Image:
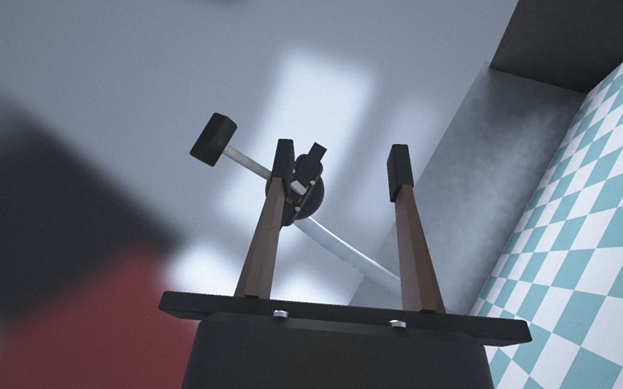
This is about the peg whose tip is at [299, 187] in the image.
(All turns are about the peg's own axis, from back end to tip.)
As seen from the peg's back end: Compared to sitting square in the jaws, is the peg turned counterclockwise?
Yes

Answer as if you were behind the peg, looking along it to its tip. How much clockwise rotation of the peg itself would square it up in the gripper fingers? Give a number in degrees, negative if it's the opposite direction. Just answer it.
13

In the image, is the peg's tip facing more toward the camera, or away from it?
Toward

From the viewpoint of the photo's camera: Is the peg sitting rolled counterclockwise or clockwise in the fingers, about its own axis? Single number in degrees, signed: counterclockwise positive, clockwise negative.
-13
